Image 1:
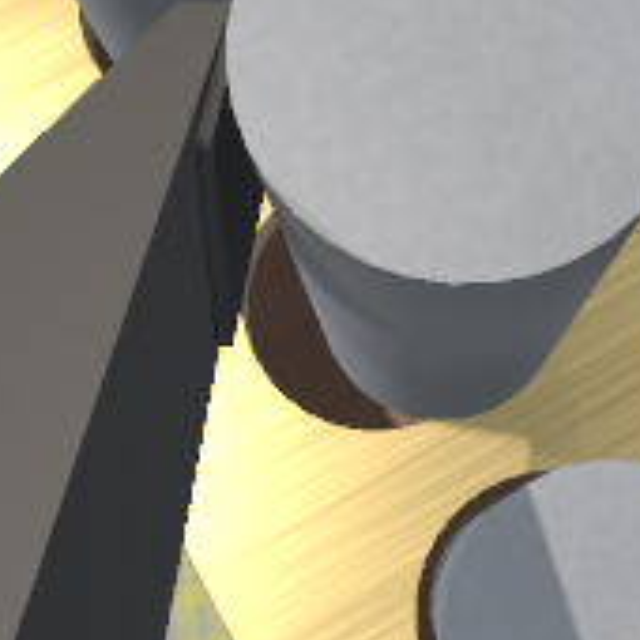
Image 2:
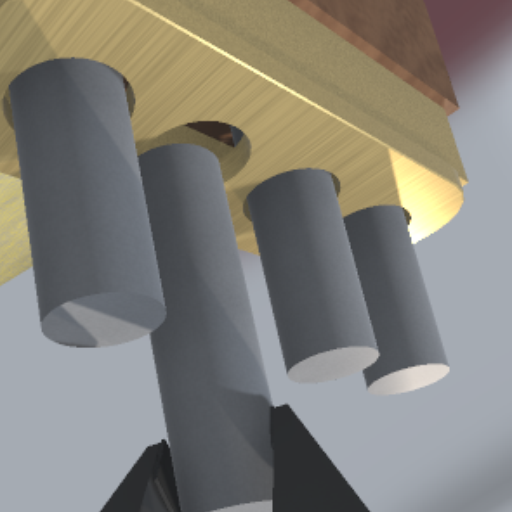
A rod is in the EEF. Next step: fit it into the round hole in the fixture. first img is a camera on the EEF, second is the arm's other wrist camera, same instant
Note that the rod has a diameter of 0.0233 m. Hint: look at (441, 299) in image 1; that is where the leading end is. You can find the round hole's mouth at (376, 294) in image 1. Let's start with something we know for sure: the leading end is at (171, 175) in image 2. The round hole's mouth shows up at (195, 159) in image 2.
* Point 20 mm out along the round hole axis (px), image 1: (371, 259)
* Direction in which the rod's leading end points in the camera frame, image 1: [-0.02, 0.21, 0.98]
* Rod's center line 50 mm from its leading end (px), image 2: (210, 370)
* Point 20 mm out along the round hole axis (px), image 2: (211, 232)
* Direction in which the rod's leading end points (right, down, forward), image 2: [-0.19, -0.94, 0.28]
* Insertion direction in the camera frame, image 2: [-0.19, -0.94, 0.28]
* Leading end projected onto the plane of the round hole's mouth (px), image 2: (169, 165)
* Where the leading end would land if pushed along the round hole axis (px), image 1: (441, 303)

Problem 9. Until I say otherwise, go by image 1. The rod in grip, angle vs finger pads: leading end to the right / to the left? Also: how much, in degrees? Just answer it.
Left, 2°

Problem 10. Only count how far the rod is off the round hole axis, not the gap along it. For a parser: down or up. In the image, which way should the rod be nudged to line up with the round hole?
up

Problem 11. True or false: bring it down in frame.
False

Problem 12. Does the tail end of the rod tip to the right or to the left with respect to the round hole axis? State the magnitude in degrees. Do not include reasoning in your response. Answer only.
0°

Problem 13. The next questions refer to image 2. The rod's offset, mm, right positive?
-6.4 mm

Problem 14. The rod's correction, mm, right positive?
6.4 mm

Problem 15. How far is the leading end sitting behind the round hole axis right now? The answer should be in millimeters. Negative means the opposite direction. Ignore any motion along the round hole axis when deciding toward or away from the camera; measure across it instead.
0.5

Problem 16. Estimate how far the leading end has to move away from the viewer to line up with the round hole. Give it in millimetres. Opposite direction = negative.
-0.5
